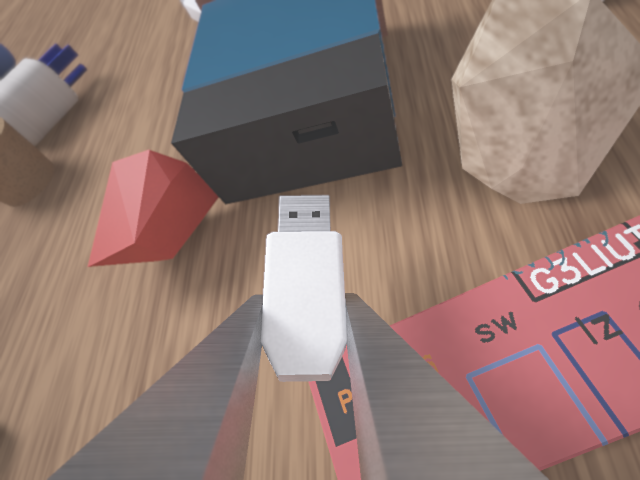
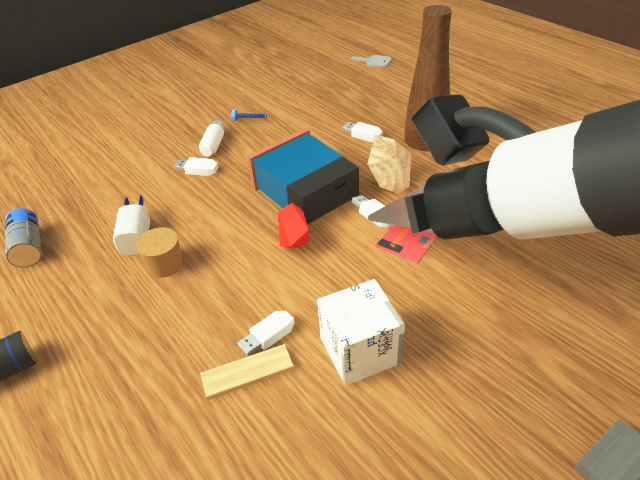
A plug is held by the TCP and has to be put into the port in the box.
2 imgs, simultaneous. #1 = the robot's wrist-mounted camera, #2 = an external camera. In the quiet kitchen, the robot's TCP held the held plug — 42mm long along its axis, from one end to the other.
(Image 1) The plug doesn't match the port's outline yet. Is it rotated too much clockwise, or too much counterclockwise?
It's rotated too much clockwise.

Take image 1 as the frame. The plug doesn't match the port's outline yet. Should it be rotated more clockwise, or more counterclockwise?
It should be rotated more counterclockwise.

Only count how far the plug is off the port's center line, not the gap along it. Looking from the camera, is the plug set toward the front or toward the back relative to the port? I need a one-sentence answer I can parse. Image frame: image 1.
It is set toward the front.

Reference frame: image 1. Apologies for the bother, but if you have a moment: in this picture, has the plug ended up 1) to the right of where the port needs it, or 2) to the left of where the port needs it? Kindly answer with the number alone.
2

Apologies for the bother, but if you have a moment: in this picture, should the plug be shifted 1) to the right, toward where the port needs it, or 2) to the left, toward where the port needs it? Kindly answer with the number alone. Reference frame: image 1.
1

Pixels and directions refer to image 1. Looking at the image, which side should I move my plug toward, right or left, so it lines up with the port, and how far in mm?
Right, 3 mm
